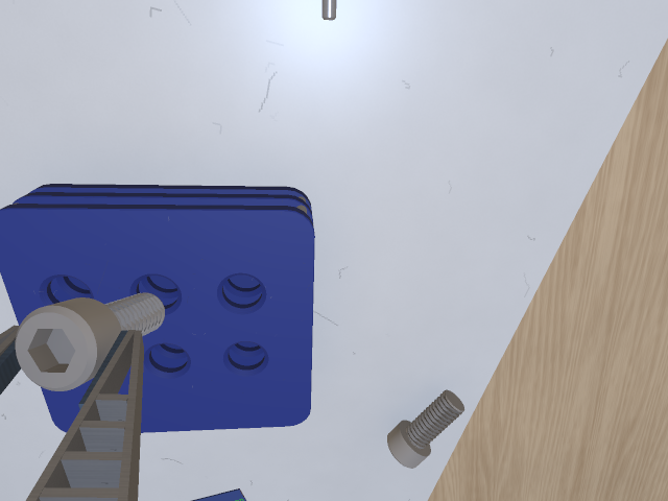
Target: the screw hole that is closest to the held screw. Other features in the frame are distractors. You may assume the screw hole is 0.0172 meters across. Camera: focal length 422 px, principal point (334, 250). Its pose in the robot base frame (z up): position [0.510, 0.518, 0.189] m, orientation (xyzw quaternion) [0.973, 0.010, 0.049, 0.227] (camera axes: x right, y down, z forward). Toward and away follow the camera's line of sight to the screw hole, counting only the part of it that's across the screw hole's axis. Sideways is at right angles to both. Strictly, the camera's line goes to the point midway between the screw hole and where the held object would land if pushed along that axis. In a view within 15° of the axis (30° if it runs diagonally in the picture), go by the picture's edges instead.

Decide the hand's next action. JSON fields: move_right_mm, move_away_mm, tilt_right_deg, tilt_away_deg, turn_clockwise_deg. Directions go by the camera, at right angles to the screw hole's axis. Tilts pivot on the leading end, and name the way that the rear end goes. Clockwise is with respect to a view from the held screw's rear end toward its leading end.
{"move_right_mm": 0.1, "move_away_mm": 0.8, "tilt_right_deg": 21, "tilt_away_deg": 14, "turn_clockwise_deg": 0}
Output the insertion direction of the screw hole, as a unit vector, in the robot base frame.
[0.00, 0.00, -1.00]
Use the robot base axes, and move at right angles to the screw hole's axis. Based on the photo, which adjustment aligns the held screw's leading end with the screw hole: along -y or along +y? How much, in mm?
0.8 mm -y
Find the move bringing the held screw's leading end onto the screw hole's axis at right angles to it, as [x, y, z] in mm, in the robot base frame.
[-0.3, -0.8, 0.0]
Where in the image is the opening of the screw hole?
(156, 295)
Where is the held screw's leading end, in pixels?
(147, 311)
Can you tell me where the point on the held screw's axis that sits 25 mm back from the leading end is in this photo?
(107, 327)
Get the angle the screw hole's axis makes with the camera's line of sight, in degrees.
35.9
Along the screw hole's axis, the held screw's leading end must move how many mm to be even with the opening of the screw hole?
13.2 mm
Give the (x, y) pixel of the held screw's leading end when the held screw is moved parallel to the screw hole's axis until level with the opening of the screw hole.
(156, 293)
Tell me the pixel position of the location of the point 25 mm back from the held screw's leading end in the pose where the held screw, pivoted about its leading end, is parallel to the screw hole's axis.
(124, 353)
